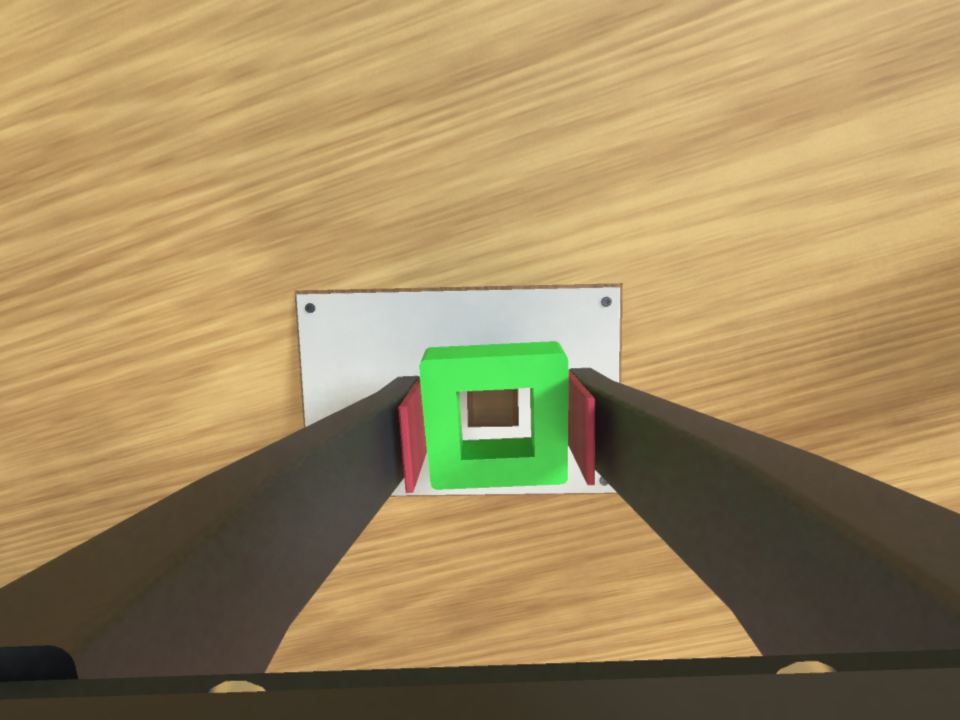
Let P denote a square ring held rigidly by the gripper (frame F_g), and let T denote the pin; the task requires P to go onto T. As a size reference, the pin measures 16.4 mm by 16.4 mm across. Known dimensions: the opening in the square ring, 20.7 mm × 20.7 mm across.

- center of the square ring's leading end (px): (495,407)
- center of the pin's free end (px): (492,403)
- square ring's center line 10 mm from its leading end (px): (496,421)
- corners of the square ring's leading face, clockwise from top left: (423,347), (561,340), (561,462), (435,468)
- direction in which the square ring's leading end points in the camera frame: [0.01, -0.31, 0.95]
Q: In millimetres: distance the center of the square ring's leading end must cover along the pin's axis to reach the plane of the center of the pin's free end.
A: Can't tell exactly from nearly end-on: probably 0 to 14 mm. A look from the side would settle it.
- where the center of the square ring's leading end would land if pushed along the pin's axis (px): (495,401)
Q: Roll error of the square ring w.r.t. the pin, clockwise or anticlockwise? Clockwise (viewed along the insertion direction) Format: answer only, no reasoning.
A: anticlockwise
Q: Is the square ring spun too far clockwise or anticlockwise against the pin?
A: anticlockwise
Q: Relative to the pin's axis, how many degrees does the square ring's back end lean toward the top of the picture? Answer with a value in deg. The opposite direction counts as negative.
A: -11
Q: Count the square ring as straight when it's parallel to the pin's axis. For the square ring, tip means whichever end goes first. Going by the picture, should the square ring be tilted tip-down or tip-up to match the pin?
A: tip-down
